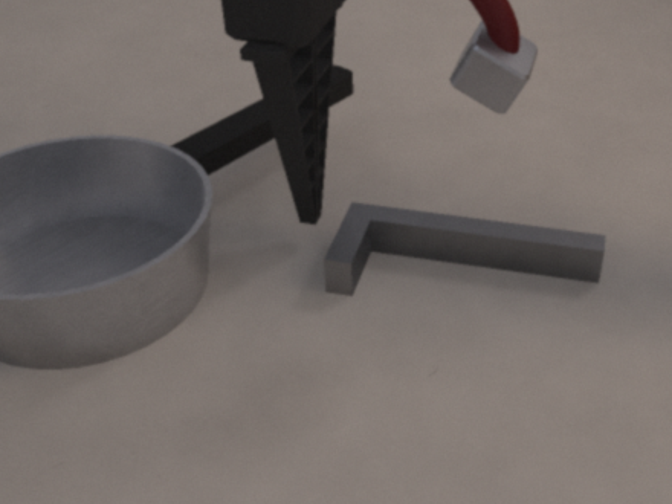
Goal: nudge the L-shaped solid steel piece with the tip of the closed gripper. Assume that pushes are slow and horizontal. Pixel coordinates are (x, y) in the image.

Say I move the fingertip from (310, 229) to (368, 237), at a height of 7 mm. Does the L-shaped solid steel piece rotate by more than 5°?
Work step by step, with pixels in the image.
In the image, it goes mostly right.
The center of mass is at (445, 244). Projected to the push's height, it's at (445, 250).
The push's line passes through the center of mass.
Pushing right, through the center of mass, slides it with almost no turn.
Answer: No.
